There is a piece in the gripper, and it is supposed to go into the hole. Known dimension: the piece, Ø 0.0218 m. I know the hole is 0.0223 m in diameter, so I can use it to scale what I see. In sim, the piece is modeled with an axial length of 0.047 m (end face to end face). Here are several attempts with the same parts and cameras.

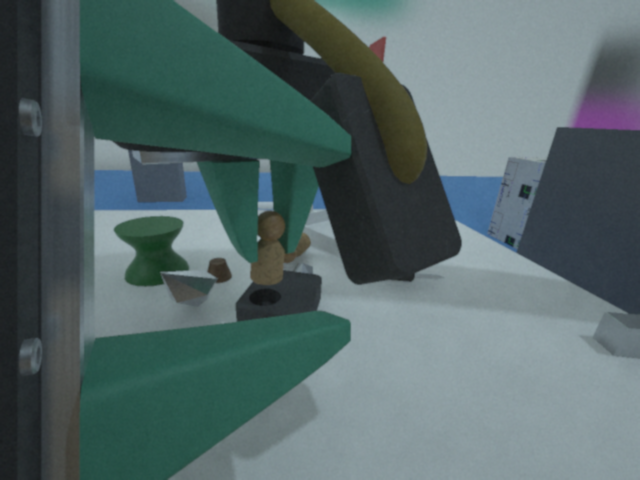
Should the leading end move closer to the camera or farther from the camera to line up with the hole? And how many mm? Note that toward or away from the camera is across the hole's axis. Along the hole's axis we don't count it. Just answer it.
Farther, 2.1 mm

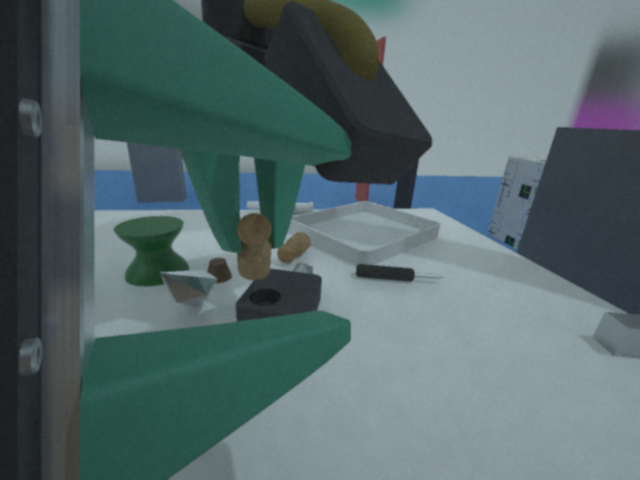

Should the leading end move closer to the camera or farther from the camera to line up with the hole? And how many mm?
Closer, 1.7 mm

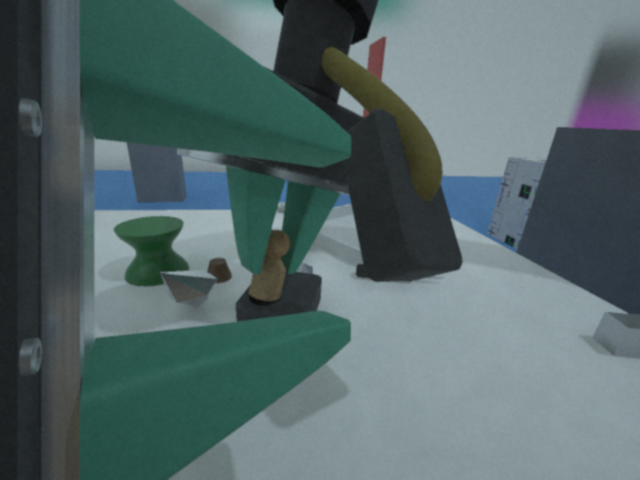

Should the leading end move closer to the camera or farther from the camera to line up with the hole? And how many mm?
Farther, 1.8 mm

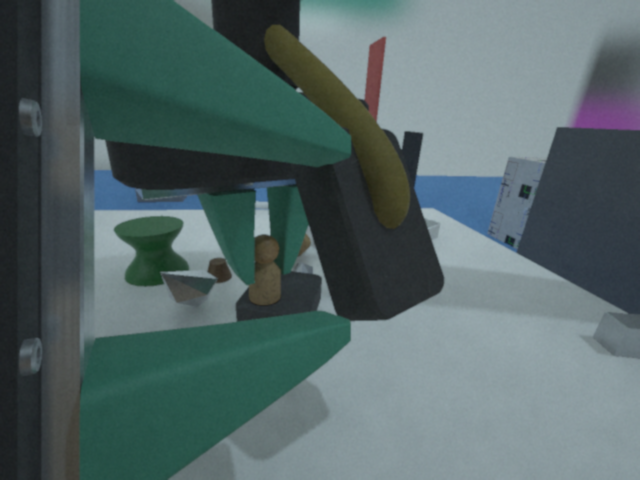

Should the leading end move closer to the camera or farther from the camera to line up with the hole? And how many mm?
0.0 mm

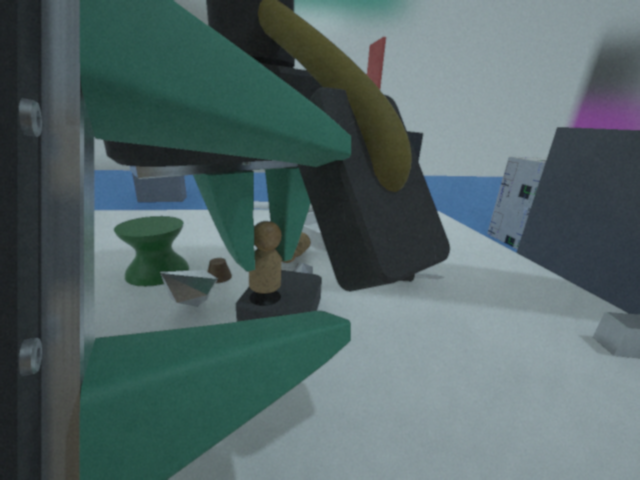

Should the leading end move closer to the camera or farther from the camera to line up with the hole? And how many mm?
0.0 mm

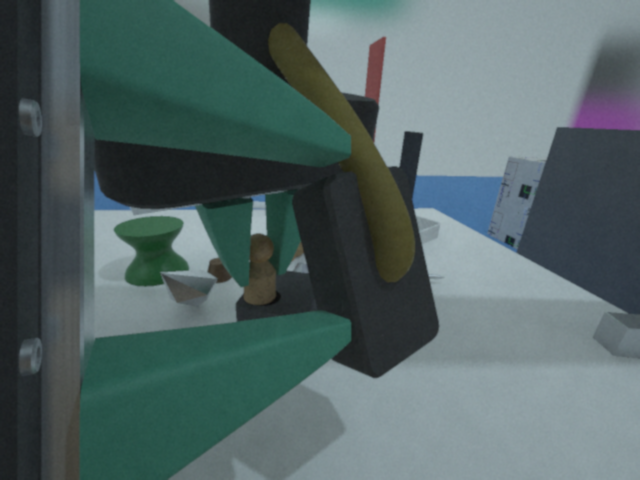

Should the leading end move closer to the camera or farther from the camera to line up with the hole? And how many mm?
Farther, 0.5 mm

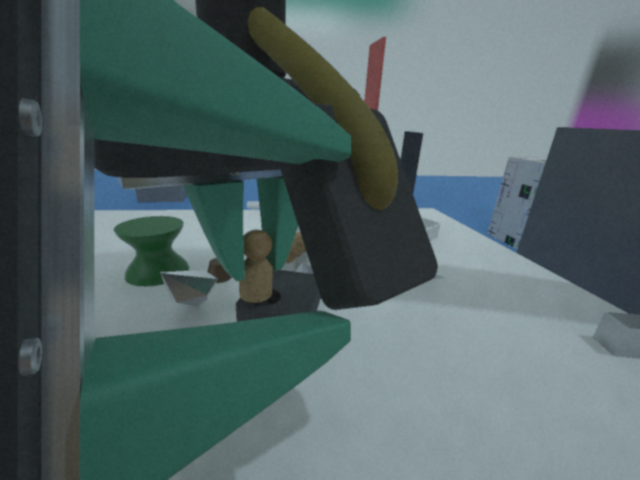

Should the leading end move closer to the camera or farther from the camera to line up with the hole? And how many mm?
Farther, 3.3 mm

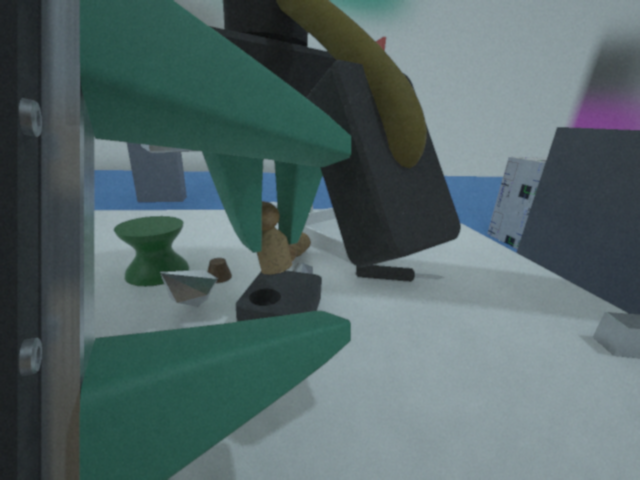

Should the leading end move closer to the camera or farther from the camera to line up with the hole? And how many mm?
Closer, 1.6 mm
